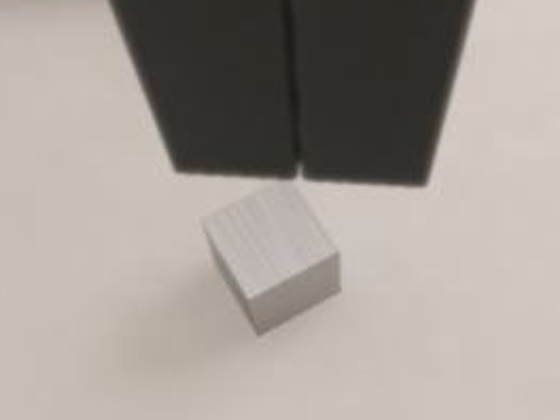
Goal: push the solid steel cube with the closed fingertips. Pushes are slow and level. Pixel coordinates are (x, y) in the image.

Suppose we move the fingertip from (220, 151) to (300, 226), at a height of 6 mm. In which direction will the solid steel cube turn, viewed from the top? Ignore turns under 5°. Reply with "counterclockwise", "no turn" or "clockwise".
clockwise
